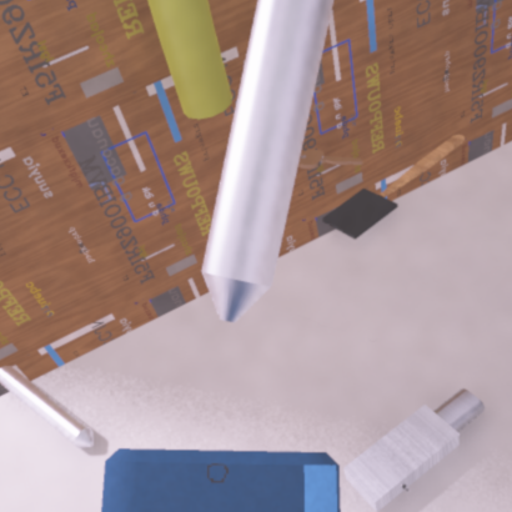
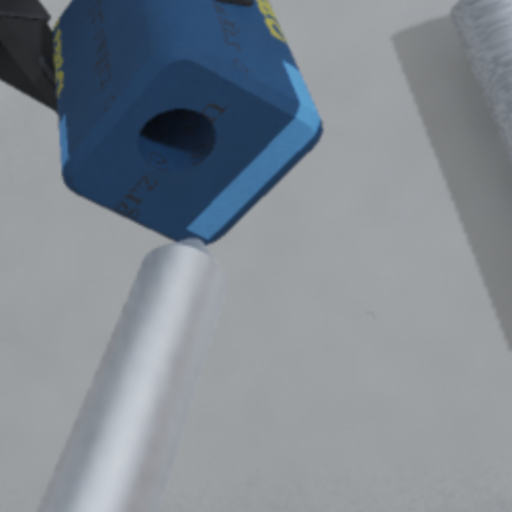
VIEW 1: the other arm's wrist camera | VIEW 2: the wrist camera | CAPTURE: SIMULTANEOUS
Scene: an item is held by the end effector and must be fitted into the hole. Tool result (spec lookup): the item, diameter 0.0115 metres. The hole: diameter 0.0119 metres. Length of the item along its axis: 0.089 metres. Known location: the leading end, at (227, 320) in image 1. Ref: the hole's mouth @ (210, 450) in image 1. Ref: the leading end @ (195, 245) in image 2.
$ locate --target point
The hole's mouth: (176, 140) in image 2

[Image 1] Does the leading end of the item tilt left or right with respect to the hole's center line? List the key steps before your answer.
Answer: Leading end at (227, 320)
30 mm back along its center line: (267, 135)
If it were straight, that would be at (231, 153)
The difference has a component of 32.6 px right
At about 6.0 px/mm, that's 32.6 / 6.0 = 5.4 mm
Its back end leans asin(5.4 / 30) = 10° that way, so its leading end points left
=> Left
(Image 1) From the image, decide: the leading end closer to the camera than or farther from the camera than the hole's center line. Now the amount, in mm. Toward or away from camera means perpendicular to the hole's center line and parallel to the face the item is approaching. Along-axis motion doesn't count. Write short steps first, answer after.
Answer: Image 1: leading end at (227, 320), hole at (210, 450)
Image 2: leading end at (195, 245), hole at (176, 140)
Let g be the gap along the axis, d the offset away from image 1's camera, and s the offset to the right in image 1
s ≈ 2.2 mm
In image 1 it looks 20.4 mm out along the axis: 1.0 g - 0.01 d = 20.4
In image 2 it looks -0.7 mm across the axis (right is positive): 0.68 d - 0.74 s = -0.7
Solving: g = 20.4 mm, d = 1.4 mm
=> 1.4 mm farther
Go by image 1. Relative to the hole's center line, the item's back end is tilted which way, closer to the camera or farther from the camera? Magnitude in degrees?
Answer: 19° closer
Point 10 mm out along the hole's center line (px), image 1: (212, 383)
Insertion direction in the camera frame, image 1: [-0.02, 0.97, -0.26]
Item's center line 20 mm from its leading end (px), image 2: (157, 349)
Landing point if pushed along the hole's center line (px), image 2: (175, 154)
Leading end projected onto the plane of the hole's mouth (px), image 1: (224, 450)
